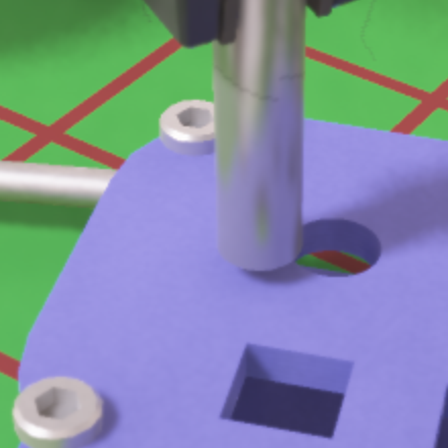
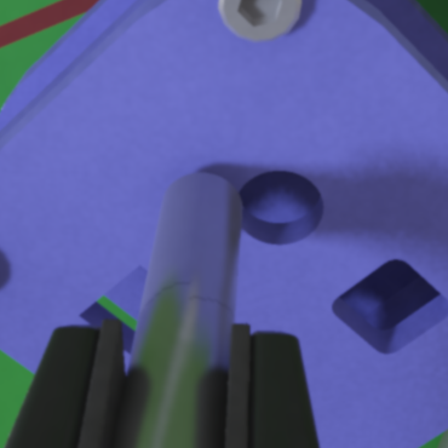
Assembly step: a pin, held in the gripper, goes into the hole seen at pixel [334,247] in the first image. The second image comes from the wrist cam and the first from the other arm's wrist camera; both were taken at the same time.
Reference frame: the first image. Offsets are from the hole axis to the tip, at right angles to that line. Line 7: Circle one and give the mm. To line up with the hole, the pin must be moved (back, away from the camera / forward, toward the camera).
Back, away from the camera, 2.8 mm
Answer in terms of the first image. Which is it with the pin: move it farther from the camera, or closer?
Move it farther from the camera, 2.8 mm.
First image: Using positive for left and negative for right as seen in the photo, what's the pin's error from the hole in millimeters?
+6.4 mm
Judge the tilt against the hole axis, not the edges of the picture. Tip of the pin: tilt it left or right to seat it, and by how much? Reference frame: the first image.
Left by 1.5°
